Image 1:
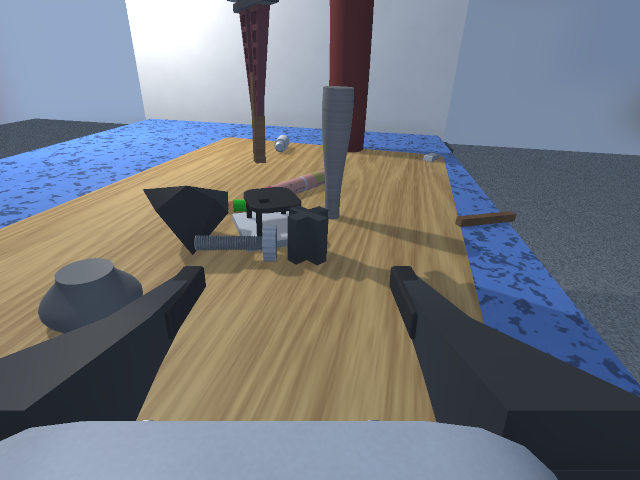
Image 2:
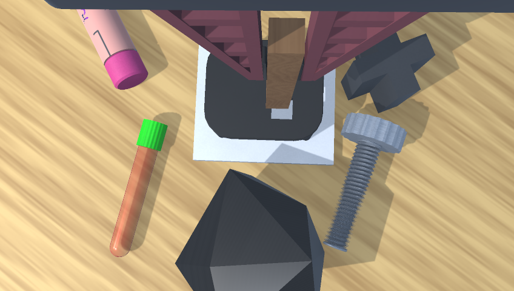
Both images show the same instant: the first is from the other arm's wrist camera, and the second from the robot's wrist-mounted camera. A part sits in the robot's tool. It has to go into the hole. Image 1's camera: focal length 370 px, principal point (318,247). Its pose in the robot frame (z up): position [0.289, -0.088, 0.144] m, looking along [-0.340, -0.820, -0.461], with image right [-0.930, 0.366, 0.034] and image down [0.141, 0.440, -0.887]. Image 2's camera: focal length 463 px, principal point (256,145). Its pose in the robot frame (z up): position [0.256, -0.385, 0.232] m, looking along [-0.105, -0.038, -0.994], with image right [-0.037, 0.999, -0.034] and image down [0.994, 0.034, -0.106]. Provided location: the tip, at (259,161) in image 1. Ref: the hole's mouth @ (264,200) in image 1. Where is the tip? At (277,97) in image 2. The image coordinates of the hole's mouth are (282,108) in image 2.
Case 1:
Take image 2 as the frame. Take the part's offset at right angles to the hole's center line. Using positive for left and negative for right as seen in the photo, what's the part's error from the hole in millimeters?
+2.5 mm
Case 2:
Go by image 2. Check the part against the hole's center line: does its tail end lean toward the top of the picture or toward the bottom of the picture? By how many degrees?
0 deg
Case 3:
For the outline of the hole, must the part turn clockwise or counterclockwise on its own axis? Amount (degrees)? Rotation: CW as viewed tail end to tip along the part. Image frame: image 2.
1 deg clockwise
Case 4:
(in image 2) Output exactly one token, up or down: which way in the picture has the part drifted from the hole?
down
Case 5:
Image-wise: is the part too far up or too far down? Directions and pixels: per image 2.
Too far down
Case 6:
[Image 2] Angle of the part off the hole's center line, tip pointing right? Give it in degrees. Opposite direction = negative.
-1
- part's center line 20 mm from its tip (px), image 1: (258,136)
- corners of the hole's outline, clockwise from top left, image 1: (257,199), (268,198), (271,202), (260,203)
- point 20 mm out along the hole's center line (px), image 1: (263,178)
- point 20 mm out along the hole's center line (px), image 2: (283,99)
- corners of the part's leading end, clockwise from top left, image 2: (266,86), (288,86), (288,108), (265,108)
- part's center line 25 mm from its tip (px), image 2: (279,80)
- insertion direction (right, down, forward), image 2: [0.03, 0.11, 0.99]
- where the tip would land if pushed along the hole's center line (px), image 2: (276,113)
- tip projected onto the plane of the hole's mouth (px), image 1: (261,200)
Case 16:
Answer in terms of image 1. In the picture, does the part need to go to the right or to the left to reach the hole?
It needs to go to the right.
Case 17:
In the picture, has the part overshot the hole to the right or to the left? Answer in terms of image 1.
It has overshot to the left.
